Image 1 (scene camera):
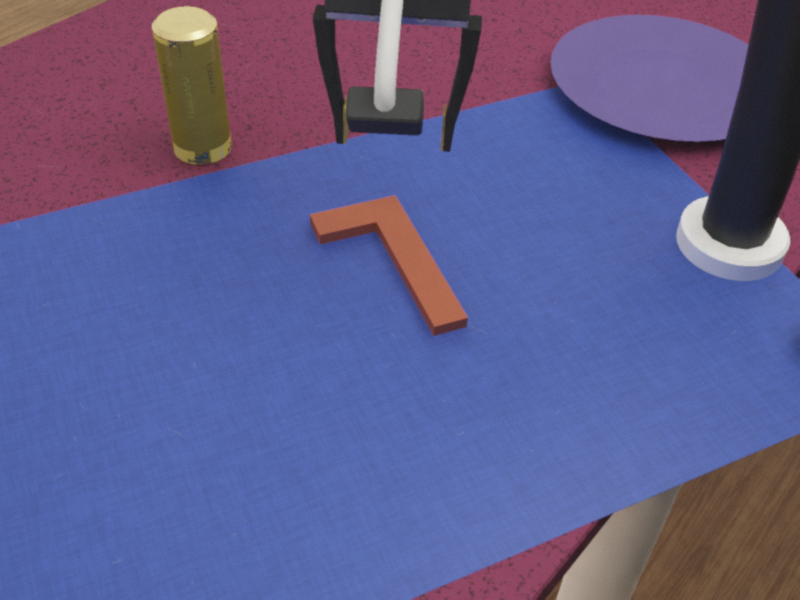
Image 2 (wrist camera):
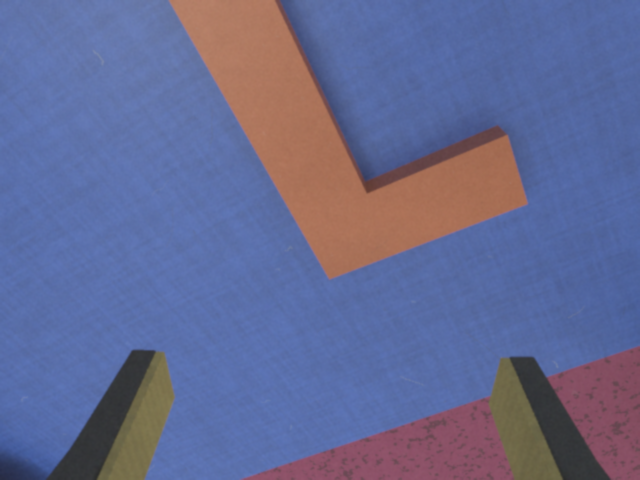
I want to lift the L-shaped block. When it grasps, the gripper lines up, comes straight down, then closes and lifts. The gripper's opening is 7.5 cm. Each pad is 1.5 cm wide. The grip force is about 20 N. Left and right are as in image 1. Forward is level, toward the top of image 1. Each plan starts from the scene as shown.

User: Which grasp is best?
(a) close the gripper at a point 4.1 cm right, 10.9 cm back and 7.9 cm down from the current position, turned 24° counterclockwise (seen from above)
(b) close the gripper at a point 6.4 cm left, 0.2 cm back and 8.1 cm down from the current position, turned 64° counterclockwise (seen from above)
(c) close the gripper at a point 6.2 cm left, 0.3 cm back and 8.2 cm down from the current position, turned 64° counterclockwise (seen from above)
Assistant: (a)
